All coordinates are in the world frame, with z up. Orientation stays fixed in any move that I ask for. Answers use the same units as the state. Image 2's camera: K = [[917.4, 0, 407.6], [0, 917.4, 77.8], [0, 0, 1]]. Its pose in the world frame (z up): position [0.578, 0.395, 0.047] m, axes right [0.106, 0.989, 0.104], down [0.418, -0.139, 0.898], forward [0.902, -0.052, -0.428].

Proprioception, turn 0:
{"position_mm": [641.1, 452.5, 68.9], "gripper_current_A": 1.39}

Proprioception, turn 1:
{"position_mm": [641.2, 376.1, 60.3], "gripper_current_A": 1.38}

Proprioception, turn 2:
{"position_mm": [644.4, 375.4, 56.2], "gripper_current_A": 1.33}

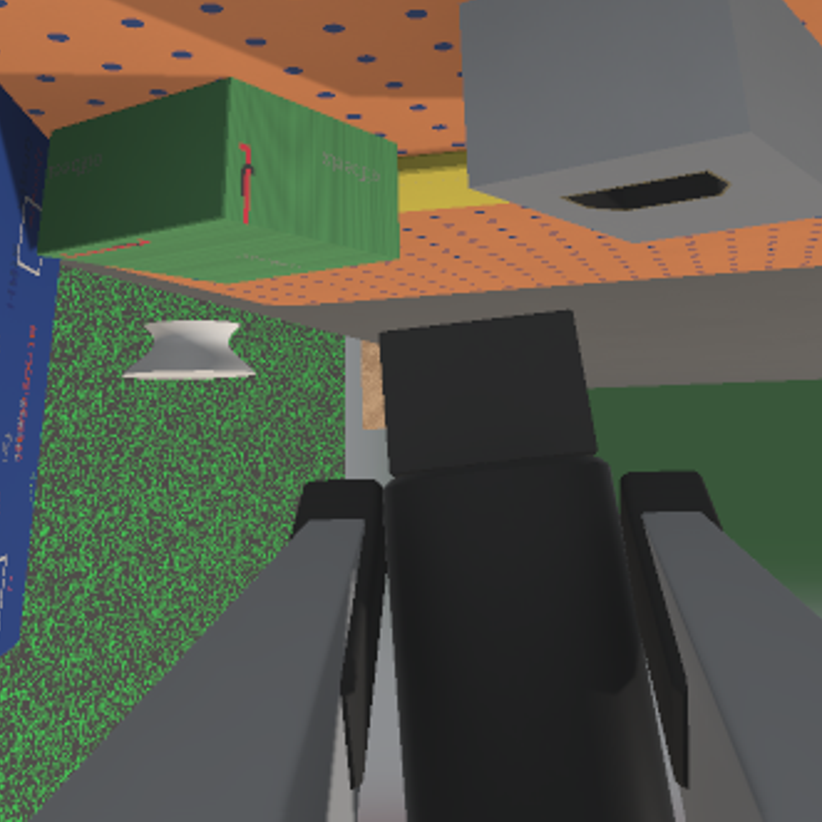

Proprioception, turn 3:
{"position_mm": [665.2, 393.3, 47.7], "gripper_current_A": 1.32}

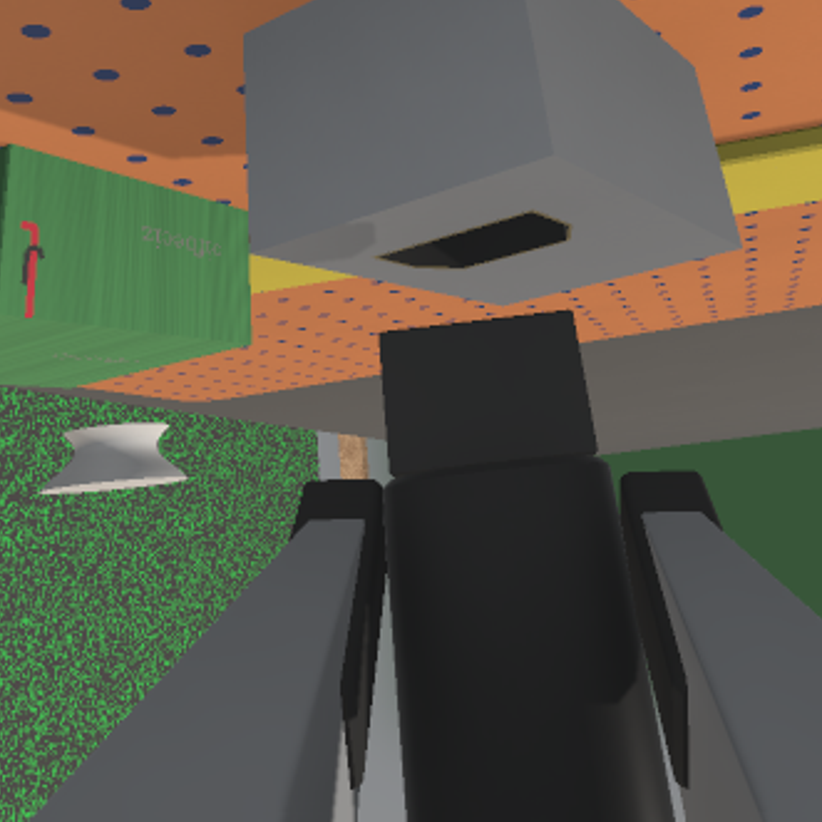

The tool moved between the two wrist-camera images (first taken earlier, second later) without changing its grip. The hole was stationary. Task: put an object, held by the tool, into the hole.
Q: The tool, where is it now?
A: [665.2, 393.3, 47.7]
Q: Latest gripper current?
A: 1.32 A
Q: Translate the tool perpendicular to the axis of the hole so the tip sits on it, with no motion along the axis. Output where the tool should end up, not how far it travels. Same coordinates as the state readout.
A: [668.7, 395.1, 47.7]
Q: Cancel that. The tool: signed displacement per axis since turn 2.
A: [20.8, 17.9, -8.5]
